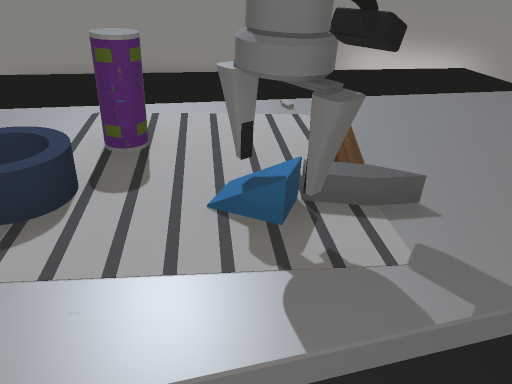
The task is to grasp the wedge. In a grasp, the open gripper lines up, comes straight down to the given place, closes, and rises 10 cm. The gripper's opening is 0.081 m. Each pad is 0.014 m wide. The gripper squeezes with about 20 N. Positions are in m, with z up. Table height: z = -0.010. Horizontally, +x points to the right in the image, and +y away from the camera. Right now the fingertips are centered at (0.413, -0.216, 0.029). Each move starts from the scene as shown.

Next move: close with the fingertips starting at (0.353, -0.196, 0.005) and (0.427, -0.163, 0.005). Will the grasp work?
No.

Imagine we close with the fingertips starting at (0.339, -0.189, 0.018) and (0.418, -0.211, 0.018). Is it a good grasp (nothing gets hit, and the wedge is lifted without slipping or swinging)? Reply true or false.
false

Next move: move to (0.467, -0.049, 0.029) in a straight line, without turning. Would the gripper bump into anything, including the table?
No.

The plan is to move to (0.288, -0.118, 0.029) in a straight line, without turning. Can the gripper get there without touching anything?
No

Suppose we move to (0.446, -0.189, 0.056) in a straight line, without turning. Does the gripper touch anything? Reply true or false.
false

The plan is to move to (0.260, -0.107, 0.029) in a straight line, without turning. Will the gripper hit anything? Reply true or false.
true
